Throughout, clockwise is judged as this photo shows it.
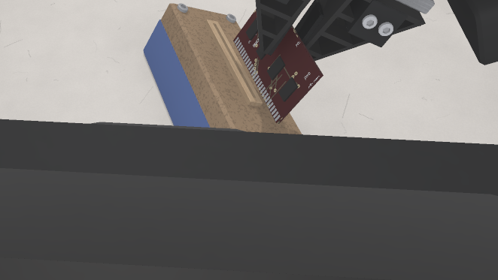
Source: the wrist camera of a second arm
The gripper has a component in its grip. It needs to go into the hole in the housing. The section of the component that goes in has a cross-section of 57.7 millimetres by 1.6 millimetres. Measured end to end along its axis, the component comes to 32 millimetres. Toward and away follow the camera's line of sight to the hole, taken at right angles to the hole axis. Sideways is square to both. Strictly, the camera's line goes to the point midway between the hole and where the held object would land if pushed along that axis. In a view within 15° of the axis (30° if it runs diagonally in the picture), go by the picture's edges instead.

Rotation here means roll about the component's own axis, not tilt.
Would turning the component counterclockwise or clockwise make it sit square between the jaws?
Clockwise
